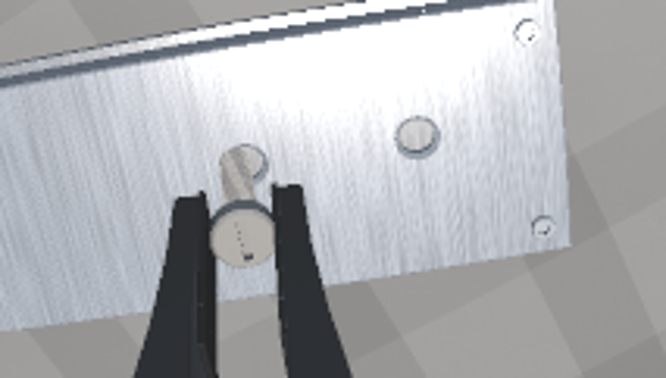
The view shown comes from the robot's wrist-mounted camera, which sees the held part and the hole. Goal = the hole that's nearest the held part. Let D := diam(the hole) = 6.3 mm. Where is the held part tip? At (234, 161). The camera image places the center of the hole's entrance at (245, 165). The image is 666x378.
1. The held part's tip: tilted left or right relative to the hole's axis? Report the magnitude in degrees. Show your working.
Tip at (234, 161)
20 mm back along its center line: (242, 220)
If it were straight, that would be at (229, 212)
The difference has a component of 12.7 px right
At about 6.95 px/mm, that's 12.7 / 6.95 = 1.8 mm
Its back end leans asin(1.8 / 20) = 5° that way, so its tip points left
Answer: left, 5 degrees

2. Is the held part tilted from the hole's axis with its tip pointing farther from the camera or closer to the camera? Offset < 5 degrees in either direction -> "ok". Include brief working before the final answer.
If it were straight, the held part would be seen about 22° from end-on
It's seen about 25° from end-on
Its back end leans 25 - 22 = 3° farther from the camera, so its tip points closer to the camera
Answer: ok

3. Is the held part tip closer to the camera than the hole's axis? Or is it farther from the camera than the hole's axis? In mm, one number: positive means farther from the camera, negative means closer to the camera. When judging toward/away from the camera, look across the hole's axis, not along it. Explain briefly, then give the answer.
Tip at (234, 161), hole at (245, 165)
Gap along the axis ≈ 12.1 mm
Pushed straight in, it lands at (236, 135)
Its miss has a component of 29.2 px closer to the camera
Scale that way ≈ 5.36 px/mm
Offset = 29.2 / 5.36 = 5.4 mm
Answer: -5.4

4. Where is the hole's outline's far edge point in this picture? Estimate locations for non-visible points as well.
(244, 182)

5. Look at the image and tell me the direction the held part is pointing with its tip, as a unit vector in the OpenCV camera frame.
[-0.05, -0.45, 0.89]

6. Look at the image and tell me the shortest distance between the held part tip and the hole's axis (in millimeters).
5.8 mm
